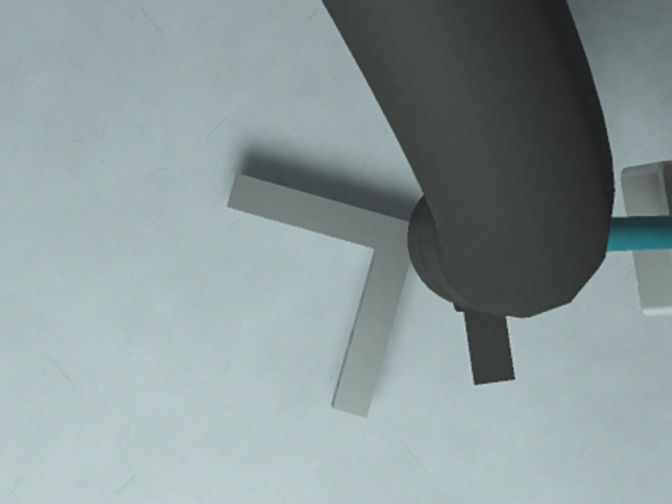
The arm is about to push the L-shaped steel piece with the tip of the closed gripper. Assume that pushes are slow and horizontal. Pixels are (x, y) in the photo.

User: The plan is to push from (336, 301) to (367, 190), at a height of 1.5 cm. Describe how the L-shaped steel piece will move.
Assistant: It slides along with almost no turn.
